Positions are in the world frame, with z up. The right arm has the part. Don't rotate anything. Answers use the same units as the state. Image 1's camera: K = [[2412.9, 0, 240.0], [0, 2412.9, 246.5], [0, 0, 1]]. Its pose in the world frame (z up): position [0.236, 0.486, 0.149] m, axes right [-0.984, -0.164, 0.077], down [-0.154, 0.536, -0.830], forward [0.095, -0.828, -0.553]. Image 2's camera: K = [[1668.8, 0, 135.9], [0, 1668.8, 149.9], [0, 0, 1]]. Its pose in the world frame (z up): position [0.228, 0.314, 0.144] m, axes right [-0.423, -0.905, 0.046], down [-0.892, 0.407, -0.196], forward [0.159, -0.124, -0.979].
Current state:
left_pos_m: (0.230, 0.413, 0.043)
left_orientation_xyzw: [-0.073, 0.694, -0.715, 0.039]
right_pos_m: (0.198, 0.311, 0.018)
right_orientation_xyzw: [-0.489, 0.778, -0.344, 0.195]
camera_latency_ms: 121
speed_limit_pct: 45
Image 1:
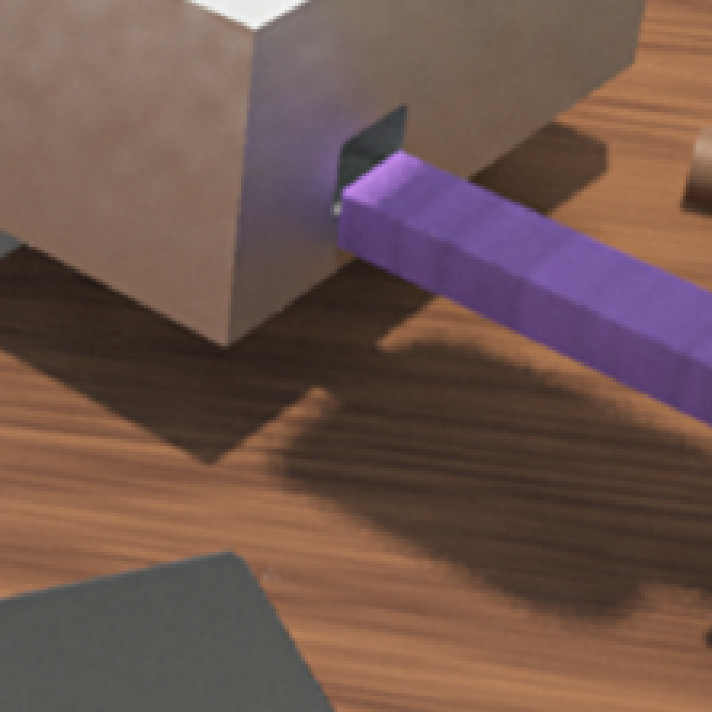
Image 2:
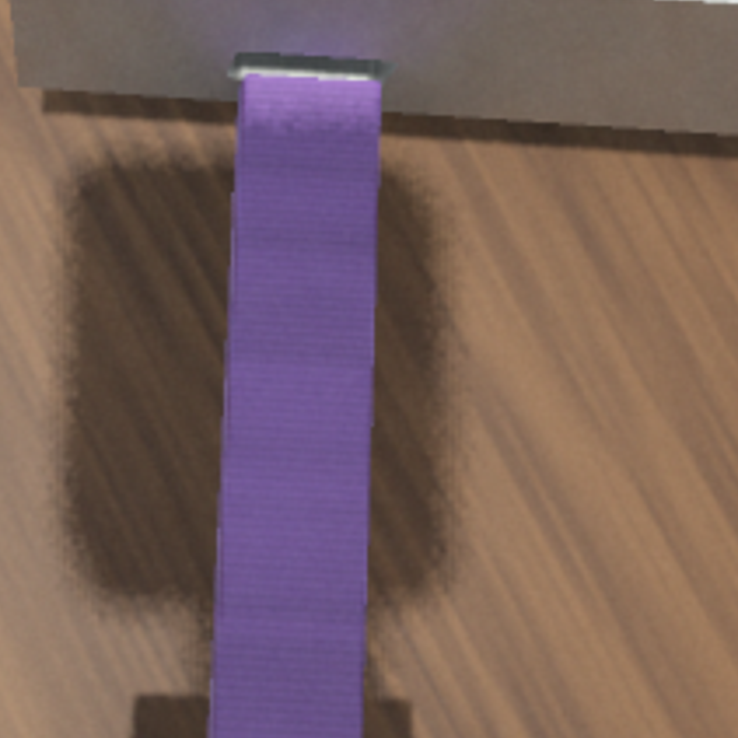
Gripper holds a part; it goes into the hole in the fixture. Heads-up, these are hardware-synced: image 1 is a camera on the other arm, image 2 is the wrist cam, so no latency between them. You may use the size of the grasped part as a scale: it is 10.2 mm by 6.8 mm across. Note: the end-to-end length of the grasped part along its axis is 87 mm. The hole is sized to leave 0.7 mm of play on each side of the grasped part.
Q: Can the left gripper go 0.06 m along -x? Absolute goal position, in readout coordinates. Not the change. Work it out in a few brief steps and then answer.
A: Now at (0.230, 0.413, 0.043)
Move by (-0.060, 0.000, 0.000)
x: 0.230 - 0.060 = 0.170
y: 0.413 + 0.000 = 0.413
z: 0.043 + 0.000 = 0.043
So: (0.170, 0.413, 0.043)

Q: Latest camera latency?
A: 121 ms

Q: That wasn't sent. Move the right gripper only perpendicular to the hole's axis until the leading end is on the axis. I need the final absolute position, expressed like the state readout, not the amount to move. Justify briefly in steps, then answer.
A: Now at (0.198, 0.311, 0.018)
Move by (0.000, 0.000, 0.005)
x: 0.198 + 0.000 = 0.198
y: 0.311 + 0.000 = 0.311
z: 0.018 + 0.005 = 0.023
So: (0.198, 0.311, 0.023)
